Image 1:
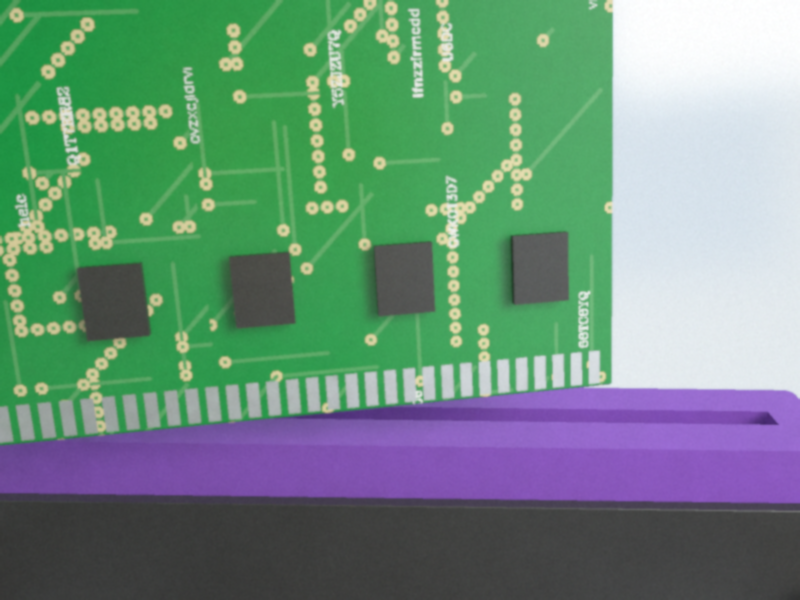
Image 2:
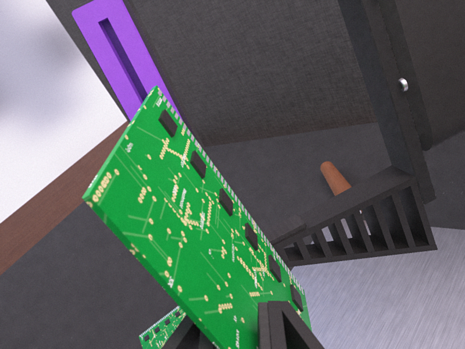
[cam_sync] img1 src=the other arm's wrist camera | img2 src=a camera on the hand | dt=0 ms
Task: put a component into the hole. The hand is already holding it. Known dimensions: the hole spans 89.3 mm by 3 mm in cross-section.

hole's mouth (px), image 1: [398, 413]
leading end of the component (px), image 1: [197, 423]
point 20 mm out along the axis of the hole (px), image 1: [400, 254]
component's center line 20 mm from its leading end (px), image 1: [174, 228]
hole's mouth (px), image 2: [174, 156]
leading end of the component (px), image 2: [237, 200]
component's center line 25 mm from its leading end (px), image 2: [236, 247]
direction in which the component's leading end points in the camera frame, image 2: [0.01, -0.45, 0.89]
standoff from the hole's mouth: 6 mm
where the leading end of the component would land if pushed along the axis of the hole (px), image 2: [234, 194]
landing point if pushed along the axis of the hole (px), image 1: [202, 469]
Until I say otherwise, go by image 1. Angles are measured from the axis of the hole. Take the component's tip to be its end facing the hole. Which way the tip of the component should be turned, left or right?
It should be turned to the left.
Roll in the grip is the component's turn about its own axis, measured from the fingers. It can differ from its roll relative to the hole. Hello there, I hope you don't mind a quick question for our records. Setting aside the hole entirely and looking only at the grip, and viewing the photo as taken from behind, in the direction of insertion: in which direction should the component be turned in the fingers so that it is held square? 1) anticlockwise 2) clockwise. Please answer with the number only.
2
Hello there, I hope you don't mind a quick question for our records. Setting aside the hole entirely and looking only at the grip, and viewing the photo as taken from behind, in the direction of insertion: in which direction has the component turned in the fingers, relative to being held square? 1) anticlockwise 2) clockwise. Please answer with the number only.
1
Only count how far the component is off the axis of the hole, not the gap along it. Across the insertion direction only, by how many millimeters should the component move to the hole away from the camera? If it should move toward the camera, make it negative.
+9 mm
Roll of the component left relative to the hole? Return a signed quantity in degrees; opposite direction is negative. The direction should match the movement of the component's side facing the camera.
-8.4
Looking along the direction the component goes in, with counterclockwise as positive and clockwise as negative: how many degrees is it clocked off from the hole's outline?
8.4°
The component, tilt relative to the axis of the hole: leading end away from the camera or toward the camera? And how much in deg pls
toward, 11.0°
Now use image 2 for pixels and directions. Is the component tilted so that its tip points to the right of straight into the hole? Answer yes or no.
yes
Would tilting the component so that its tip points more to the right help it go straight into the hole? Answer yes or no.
no
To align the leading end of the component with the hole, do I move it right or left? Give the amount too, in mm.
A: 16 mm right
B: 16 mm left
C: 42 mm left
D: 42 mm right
B
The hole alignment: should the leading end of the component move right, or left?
left
